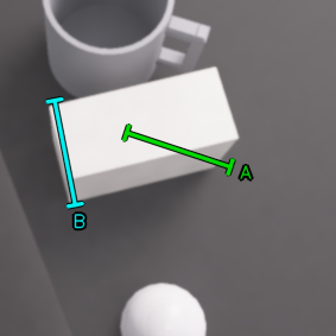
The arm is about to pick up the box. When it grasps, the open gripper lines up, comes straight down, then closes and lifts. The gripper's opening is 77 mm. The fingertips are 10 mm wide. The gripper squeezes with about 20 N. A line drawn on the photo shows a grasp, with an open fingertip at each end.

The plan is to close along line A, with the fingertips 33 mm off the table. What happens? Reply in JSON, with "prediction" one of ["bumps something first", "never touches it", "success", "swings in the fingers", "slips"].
{"prediction": "bumps something first"}
